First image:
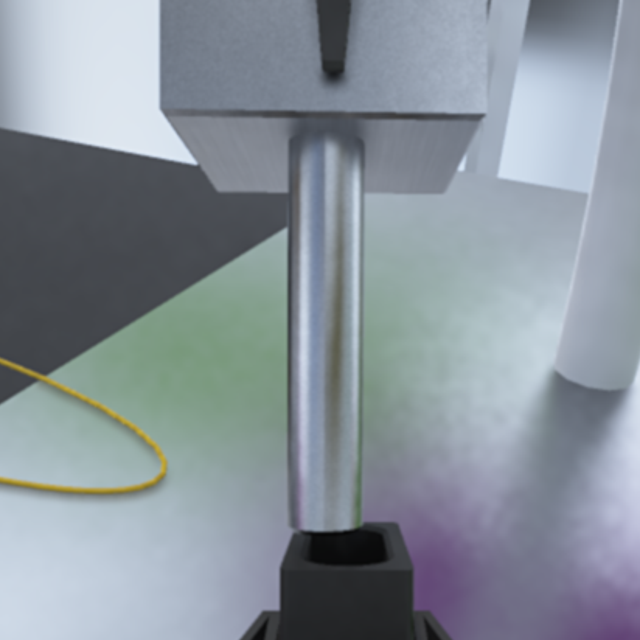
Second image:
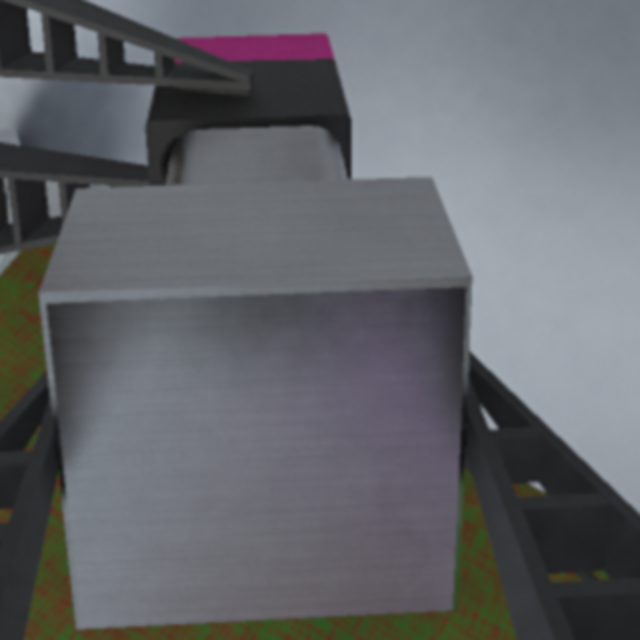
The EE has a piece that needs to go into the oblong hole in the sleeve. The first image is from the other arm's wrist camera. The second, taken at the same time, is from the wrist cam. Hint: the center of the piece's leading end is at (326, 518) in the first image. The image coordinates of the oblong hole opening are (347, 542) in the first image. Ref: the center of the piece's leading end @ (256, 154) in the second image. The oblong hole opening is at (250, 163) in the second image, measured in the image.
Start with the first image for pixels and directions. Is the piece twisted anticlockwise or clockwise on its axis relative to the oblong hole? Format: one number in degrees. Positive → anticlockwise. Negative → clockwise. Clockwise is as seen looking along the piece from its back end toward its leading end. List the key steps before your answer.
Across its leading end, its midline runs from (297, 518) to (356, 518)
Matched to the oblong hole, that would run from (297, 518) to (356, 518)
So it's rolled about 0°
Answer: 0
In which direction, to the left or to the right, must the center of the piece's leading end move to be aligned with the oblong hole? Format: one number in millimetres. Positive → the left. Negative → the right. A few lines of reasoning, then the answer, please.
Leading end at (326, 518), oblong hole at (347, 542)
Gap along the axis ≈ 4.9 mm
Pushed straight in, it lands at (326, 540)
Its miss has a component of 20.8 px to the left
Scale that way ≈ 4.64 px/mm
Offset = 20.8 / 4.64 = 4.5 mm
Answer: -4.5
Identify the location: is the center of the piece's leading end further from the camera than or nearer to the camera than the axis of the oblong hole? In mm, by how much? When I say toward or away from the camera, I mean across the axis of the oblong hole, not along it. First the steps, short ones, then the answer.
The first image: leading end at (326, 518), oblong hole at (347, 542)
The second image: leading end at (256, 154), oblong hole at (250, 163)
Let g be the gap along the axis, d the offset away from the first image's camera, and s the offset to the right in the first image
s ≈ -4.5 mm
In the first image it looks 5.1 mm out along the axis: 0.98 g + 0.19 d = 5.1
In the second image it looks 1.5 mm across the axis (right is positive): 1.0 d + 0.02 s = 1.5
Solving: g = 4.9 mm, d = 1.6 mm
Answer: Further, 1.6 mm
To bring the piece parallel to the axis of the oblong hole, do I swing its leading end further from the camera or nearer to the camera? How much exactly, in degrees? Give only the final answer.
0 deg
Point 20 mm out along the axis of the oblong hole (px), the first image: (348, 449)
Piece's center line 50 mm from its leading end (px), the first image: (327, 286)
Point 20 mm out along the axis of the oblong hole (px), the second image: (251, 199)
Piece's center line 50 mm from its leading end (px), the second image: (258, 255)
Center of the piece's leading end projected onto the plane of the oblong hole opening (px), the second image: (255, 146)
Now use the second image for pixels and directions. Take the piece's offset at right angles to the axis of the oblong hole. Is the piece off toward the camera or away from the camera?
toward the camera
